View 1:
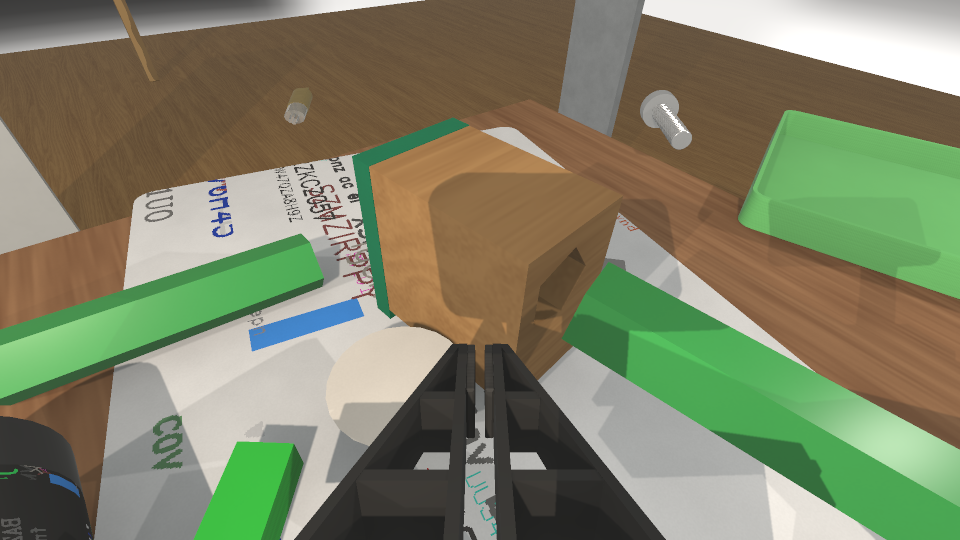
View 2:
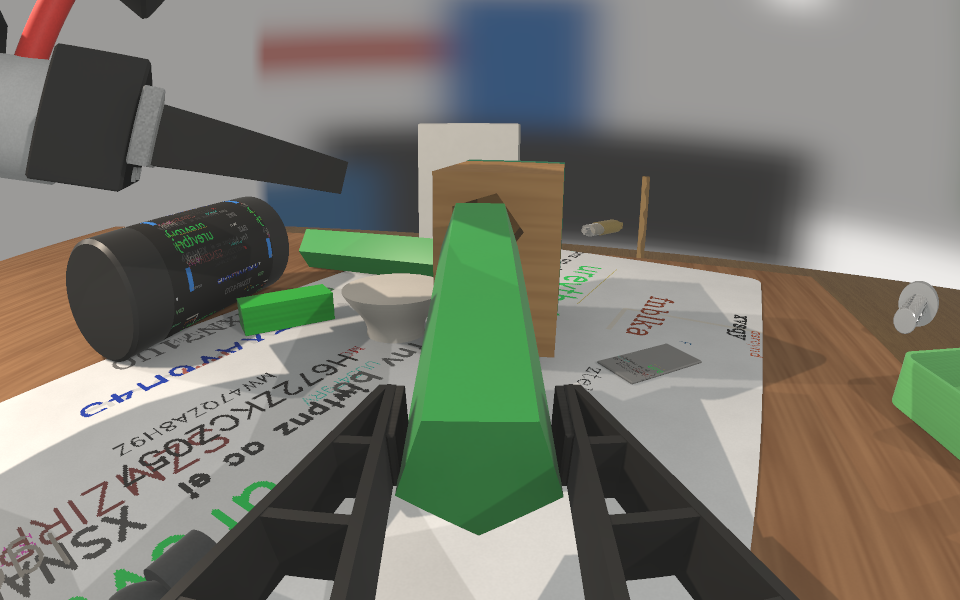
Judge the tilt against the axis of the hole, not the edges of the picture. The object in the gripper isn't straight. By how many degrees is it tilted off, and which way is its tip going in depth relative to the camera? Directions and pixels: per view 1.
12°, tip toward the camera
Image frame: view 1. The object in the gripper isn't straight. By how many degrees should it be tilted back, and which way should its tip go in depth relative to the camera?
12°, tip away from the camera
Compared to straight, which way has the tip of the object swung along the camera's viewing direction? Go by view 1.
Toward the camera
